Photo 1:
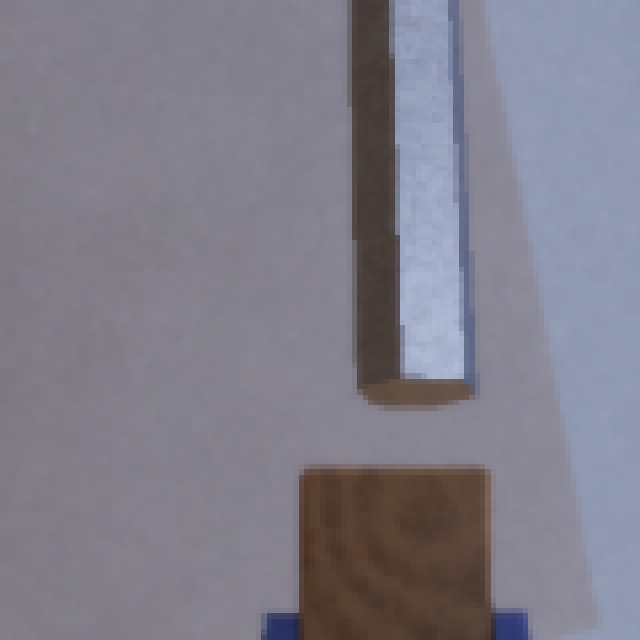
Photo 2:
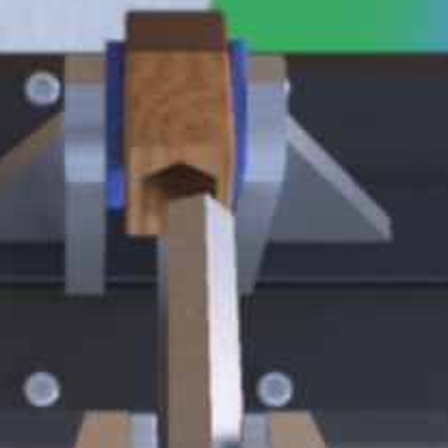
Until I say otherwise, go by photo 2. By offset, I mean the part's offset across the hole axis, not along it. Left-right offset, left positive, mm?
-2 mm
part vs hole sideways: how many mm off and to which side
2 mm, right
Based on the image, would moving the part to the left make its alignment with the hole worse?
No
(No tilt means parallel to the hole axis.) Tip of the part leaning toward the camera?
No
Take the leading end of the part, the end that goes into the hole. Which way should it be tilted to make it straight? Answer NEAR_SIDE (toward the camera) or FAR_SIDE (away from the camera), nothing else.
NEAR_SIDE
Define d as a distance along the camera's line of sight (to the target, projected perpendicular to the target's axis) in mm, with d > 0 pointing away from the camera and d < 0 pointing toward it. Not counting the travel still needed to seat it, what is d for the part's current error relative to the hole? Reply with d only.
-1
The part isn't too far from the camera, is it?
No, it isn't.
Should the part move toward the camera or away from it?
away
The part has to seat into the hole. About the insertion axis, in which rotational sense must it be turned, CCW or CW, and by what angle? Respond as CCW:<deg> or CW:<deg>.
CCW:13
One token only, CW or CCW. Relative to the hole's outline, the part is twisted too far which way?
CW
